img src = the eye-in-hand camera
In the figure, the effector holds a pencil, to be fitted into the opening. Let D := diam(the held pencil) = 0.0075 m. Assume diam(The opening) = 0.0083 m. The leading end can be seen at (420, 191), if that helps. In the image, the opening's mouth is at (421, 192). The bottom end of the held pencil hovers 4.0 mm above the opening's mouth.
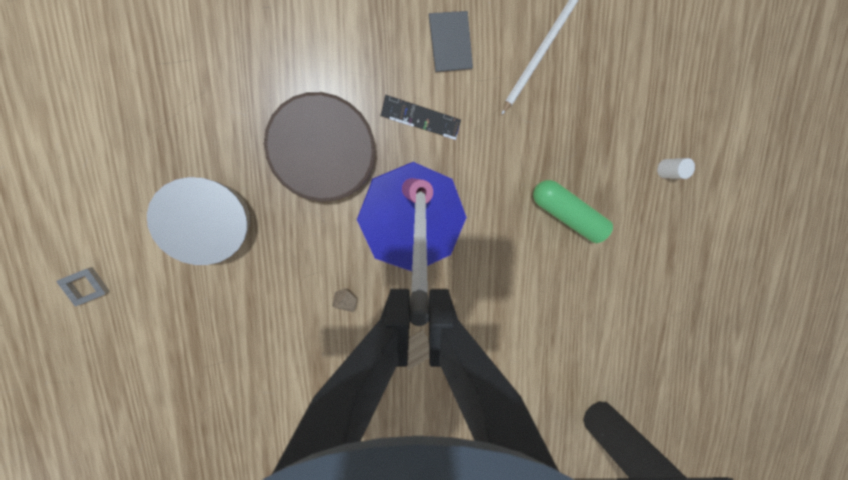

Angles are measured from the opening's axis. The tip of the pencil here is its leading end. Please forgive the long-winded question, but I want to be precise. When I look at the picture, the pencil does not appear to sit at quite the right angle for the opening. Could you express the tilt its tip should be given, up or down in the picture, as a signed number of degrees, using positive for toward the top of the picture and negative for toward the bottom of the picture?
-14°
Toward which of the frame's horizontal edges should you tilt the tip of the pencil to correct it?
Toward the bottom edge
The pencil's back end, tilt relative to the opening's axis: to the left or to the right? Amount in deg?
11 degrees left
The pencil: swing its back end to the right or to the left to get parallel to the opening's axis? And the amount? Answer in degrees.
11 degrees right
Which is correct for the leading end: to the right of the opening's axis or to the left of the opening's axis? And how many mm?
1.3 mm left
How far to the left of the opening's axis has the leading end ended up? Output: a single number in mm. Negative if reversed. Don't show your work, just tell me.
1.3
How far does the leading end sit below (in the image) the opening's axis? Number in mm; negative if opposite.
-0.6
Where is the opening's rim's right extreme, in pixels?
(426, 192)
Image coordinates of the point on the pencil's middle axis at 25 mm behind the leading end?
(420, 203)
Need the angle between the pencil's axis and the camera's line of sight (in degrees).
18
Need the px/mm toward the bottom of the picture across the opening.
1.3
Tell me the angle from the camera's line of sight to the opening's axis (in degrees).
11
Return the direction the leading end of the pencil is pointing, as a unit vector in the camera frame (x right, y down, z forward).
[-0.02, -0.44, 0.90]
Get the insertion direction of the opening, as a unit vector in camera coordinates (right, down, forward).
[-0.21, -0.19, 0.96]
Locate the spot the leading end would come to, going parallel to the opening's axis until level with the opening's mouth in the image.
(419, 191)
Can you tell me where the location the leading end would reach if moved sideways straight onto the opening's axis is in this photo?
(422, 192)
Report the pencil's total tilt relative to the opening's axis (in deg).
18
